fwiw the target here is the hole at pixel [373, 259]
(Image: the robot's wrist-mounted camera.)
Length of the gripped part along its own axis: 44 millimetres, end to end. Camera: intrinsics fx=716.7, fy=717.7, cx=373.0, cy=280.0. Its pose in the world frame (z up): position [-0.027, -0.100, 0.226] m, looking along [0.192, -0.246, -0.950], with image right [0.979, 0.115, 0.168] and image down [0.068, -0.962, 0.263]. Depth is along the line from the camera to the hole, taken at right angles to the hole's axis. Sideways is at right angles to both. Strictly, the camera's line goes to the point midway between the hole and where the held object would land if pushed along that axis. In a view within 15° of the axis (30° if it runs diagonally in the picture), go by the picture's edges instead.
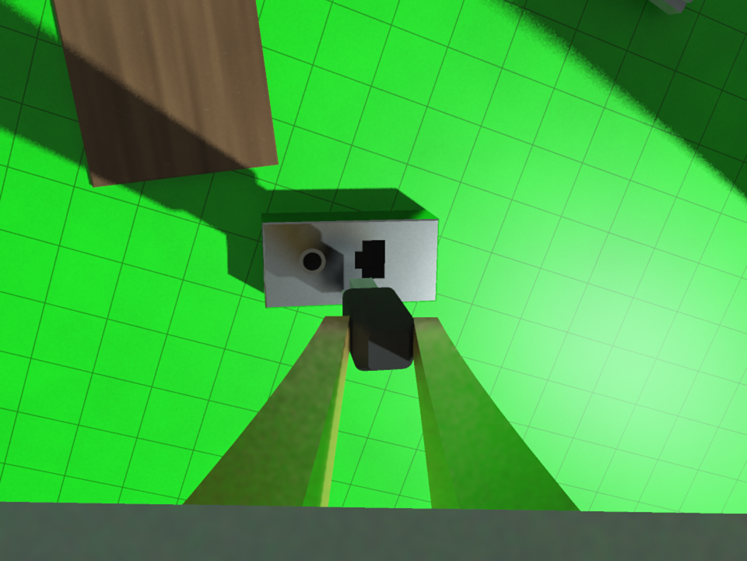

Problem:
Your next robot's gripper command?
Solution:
Move the gripped part 9 mm right and 5 mm closer to the camera. Then slide it straight in.
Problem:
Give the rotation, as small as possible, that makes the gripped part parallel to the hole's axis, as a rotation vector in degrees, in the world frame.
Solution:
[0, 0, 0]
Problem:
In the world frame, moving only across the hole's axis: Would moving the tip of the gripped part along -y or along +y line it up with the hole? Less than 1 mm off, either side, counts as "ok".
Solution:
+y
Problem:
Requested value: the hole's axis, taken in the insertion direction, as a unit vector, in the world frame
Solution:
[0.00, 0.00, -1.00]
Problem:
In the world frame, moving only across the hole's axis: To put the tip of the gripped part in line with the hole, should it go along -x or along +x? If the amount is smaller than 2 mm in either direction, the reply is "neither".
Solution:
+x
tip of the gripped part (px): (360, 297)
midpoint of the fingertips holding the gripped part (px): (381, 332)
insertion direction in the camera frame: [-0.17, -0.26, 0.95]
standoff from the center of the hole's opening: 10 mm
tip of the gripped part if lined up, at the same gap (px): (379, 267)
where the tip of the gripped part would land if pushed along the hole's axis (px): (355, 287)
